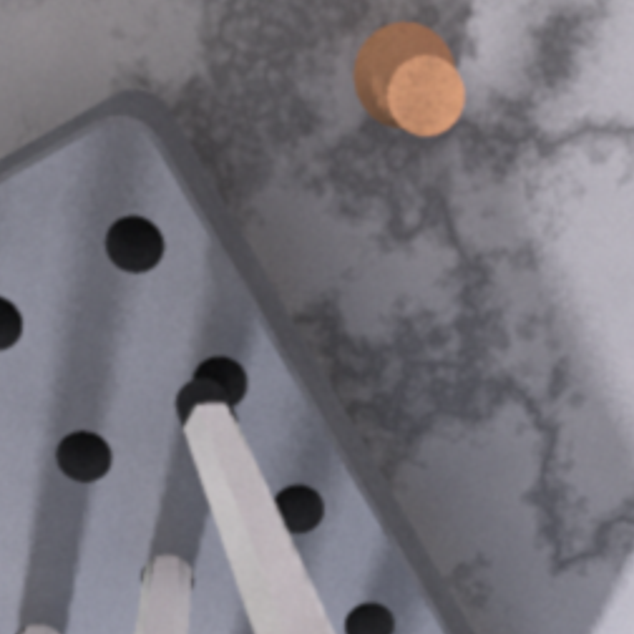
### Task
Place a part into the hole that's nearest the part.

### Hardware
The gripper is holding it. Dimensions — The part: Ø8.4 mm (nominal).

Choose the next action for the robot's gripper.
Tilt the part's rear end 8° to the left, pivoting on its leading end. Move the part 2.8 mm to the right. Then guide it straight in.
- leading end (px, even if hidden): (201, 401)
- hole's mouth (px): (220, 382)
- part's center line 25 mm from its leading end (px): (220, 450)
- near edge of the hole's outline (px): (221, 356)
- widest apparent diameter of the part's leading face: 40 px
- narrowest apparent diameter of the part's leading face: 38 px
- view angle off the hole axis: 17°
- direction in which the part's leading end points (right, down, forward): [-0.27, -0.37, 0.89]
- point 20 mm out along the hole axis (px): (218, 420)
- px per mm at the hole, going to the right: 6.1
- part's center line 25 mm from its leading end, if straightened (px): (196, 453)
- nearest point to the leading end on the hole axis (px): (219, 400)
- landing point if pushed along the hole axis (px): (202, 383)
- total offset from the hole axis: 2.9 mm
